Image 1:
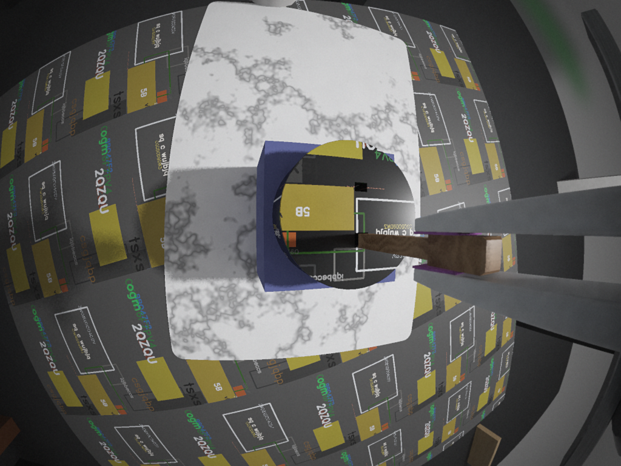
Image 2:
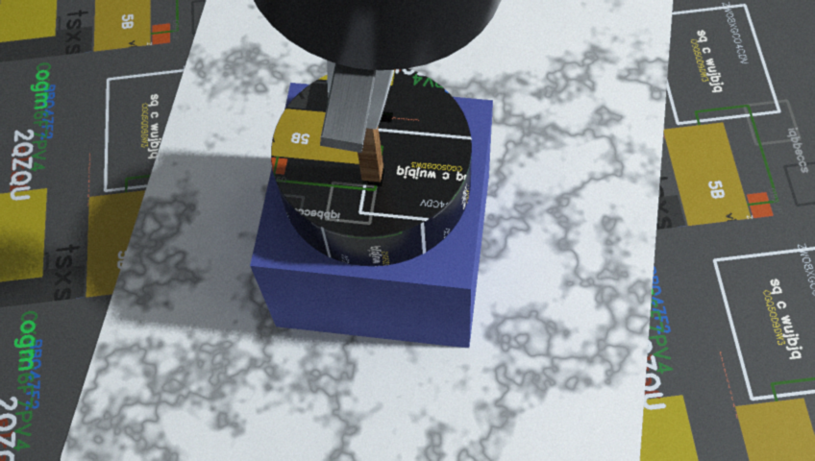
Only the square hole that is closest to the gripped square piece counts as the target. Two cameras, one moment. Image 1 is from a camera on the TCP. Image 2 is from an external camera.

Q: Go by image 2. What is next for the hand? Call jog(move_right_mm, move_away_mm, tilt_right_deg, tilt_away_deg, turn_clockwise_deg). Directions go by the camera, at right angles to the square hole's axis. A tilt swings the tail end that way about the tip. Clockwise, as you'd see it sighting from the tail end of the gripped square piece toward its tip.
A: jog(-0.1, 0.1, 0, 0, 0)
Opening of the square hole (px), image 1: (361, 240)
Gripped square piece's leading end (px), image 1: (364, 240)
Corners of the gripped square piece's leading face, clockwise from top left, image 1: (358, 233), (370, 233), (370, 247), (357, 247)
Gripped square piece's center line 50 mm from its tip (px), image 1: (423, 247)
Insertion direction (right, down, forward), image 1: [-0.28, -0.02, 0.96]
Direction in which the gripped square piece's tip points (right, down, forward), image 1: [-0.27, -0.03, 0.96]
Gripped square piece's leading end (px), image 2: (372, 173)
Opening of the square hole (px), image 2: (373, 176)
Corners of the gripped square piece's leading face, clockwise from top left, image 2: (364, 164), (383, 166), (380, 182), (362, 180)
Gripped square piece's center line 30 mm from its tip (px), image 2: (367, 136)
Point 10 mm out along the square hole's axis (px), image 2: (371, 165)
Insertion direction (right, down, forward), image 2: [0.04, 0.45, 0.89]
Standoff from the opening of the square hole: 3.2 mm
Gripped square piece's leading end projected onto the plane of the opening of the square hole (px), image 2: (373, 177)
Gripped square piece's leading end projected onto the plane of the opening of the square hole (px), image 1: (361, 240)
